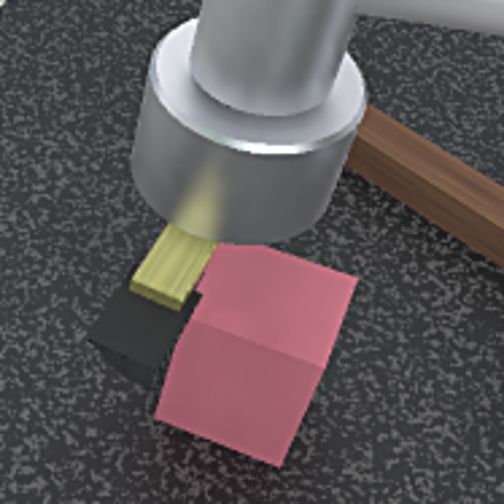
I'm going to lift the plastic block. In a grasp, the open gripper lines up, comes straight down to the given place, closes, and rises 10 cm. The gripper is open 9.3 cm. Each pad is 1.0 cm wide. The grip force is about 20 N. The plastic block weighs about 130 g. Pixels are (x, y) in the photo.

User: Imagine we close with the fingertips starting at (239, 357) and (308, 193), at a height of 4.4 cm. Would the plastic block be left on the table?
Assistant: Yes.
